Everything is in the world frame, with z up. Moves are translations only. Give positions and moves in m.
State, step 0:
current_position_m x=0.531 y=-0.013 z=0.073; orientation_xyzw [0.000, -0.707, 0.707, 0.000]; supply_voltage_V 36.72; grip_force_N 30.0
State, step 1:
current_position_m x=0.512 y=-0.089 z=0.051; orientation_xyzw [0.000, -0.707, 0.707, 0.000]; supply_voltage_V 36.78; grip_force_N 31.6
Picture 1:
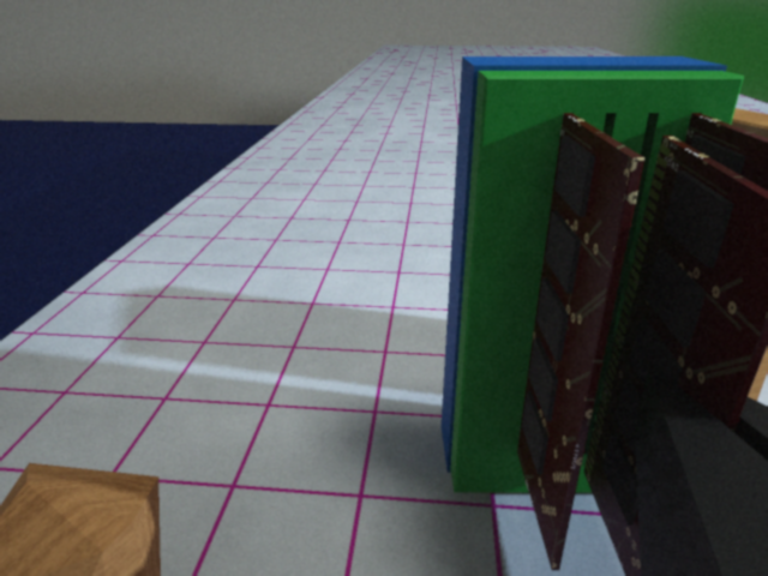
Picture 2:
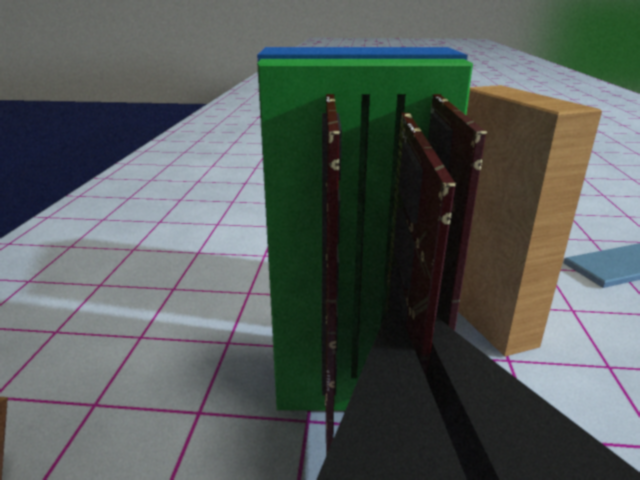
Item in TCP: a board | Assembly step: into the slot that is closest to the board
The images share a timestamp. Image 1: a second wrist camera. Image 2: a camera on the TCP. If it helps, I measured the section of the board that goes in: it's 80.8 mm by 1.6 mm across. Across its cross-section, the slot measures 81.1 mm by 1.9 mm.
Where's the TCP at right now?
x=0.512 y=-0.089 z=0.051

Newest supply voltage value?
36.78 V

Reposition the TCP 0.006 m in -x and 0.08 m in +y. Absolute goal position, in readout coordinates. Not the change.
x=0.506 y=-0.009 z=0.051
